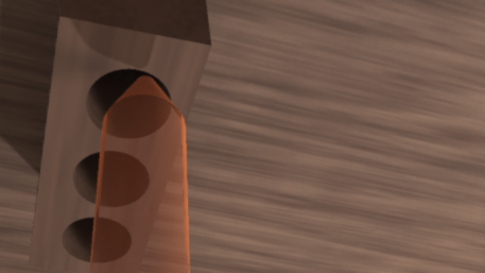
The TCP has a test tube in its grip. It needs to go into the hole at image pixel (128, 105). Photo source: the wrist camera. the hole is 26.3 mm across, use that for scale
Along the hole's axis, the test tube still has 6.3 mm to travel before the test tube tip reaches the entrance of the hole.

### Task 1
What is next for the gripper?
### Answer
Move the test tube 4.9 mm to the left and 12.4 mm further from the camera. Then guide it straight in.

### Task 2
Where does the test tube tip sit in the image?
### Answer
(145, 84)

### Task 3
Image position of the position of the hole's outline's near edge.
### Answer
(128, 68)

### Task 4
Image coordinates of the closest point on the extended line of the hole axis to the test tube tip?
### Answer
(128, 118)

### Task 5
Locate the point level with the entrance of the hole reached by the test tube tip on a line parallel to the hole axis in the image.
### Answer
(144, 71)

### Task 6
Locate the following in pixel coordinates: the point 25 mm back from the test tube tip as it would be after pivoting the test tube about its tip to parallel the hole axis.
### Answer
(146, 141)
